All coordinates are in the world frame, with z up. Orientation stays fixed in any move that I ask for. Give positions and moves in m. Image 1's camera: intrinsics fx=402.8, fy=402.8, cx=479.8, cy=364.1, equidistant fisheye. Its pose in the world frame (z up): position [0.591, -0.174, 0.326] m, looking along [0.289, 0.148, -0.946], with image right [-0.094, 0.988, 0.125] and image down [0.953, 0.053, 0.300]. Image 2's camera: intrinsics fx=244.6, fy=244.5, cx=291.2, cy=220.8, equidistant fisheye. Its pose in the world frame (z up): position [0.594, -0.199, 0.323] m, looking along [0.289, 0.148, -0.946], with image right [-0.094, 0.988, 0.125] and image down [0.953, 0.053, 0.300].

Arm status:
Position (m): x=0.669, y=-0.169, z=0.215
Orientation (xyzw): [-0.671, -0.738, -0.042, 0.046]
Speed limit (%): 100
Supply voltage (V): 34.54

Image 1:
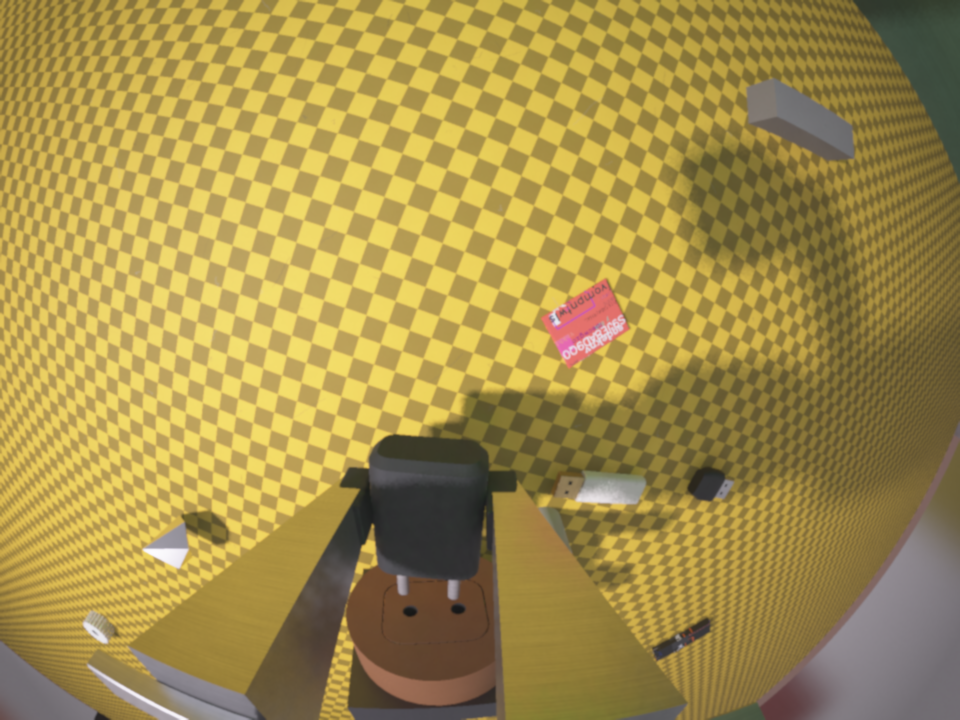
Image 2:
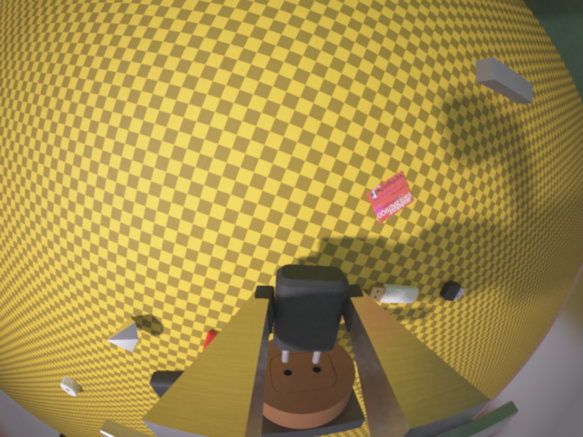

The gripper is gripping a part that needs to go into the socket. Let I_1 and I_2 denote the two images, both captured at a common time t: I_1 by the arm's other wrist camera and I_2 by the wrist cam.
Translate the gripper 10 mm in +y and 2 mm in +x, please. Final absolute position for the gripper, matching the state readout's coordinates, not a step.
x=0.671, y=-0.159, z=0.215
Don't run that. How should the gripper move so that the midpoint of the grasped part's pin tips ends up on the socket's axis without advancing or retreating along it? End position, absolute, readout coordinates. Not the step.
x=0.669, y=-0.168, z=0.216
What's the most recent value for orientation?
[-0.671, -0.738, -0.042, 0.046]
